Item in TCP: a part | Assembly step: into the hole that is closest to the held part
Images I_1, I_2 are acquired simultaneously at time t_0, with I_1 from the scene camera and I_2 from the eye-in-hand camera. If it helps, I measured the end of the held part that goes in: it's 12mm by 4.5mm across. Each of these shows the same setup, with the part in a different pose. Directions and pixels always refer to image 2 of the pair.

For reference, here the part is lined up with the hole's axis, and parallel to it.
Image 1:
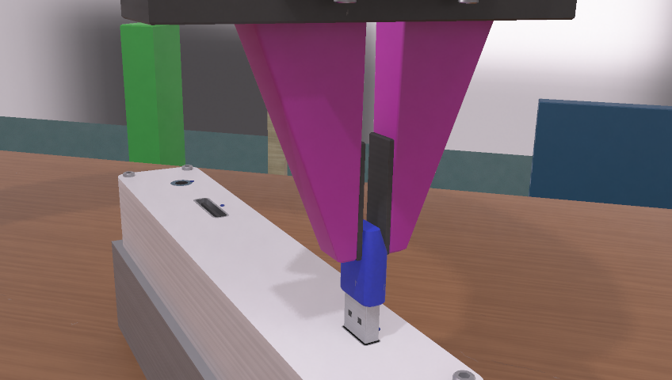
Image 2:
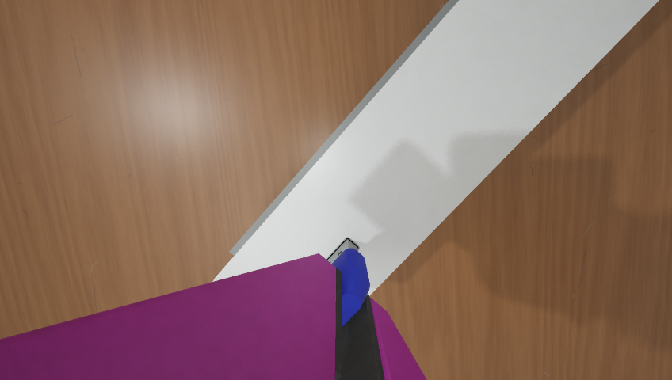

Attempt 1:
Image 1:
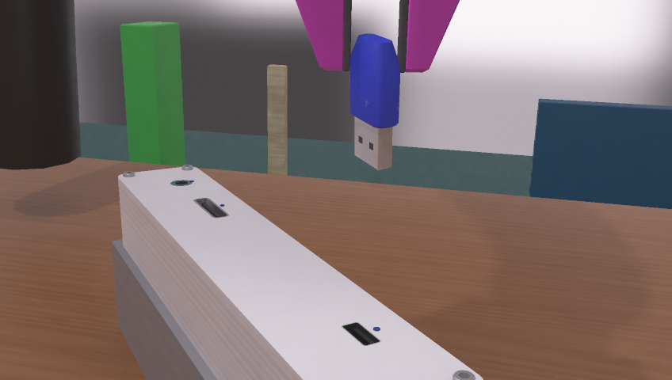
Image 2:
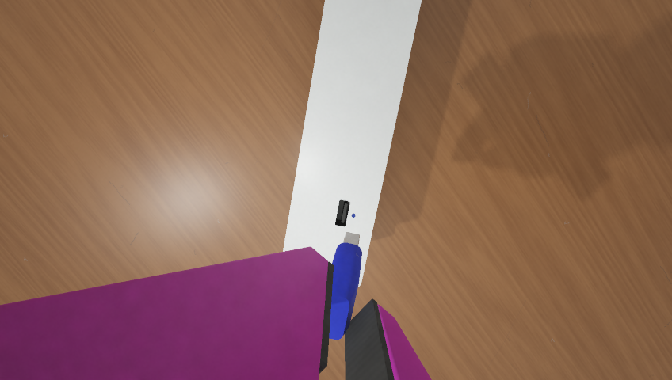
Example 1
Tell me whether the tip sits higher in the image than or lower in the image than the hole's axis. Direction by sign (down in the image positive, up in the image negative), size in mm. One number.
+0.1
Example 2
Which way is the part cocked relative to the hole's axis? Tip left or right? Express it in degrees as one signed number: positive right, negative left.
+7
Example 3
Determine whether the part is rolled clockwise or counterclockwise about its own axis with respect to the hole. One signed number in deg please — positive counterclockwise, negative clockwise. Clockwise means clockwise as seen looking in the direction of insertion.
0
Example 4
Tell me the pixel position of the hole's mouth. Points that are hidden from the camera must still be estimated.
(342, 213)

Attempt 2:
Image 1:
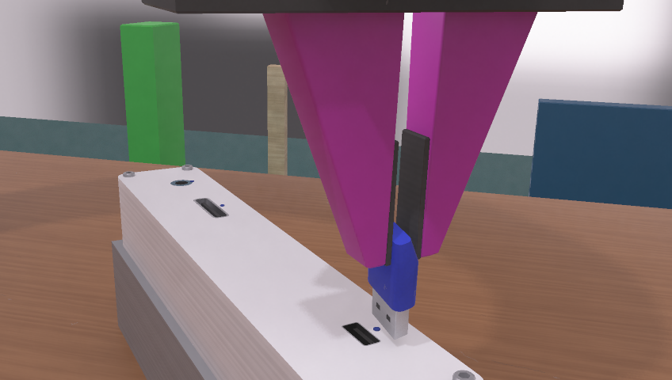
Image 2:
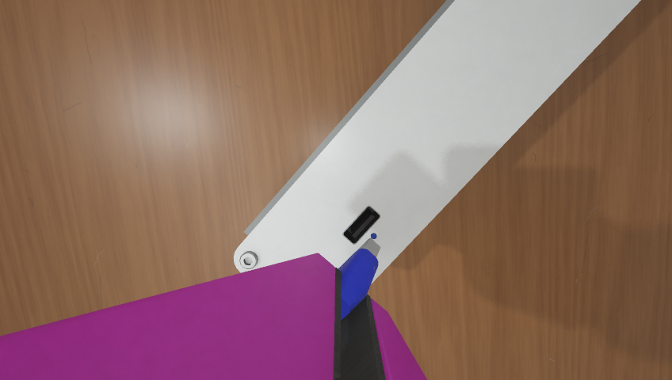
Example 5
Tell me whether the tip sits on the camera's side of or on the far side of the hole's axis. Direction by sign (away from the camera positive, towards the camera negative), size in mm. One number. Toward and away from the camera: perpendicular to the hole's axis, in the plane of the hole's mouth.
+7.9
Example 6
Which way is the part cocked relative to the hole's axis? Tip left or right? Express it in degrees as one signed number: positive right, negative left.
+18
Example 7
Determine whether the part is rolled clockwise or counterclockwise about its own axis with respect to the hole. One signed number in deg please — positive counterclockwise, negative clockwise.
0
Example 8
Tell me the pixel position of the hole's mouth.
(361, 225)
